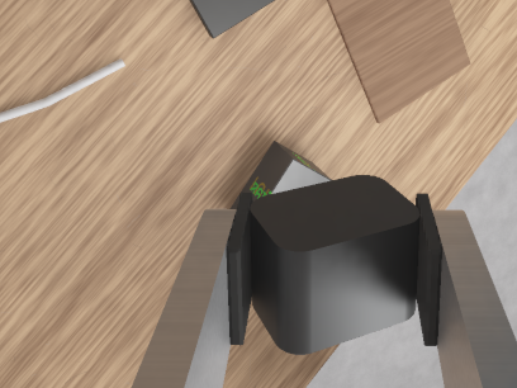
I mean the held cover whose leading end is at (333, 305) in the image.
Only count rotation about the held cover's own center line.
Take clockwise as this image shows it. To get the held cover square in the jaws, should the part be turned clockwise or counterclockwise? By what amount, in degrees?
Clockwise, 27°
